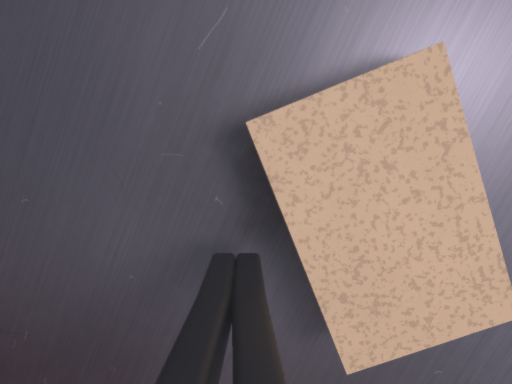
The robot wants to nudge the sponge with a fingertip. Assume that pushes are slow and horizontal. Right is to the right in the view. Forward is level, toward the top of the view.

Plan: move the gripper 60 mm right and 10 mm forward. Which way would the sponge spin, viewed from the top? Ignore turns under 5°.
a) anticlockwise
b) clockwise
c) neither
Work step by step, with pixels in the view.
The push goes from [236, 268] to [398, 245].
In the view, it goes mostly right.
The center of mass is at [377, 214]. Projected to the push's height, it's at [383, 219].
The push's line passes below the center of mass.
Pushing right, below the center of mass, turns it counterclockwise.
Answer: a
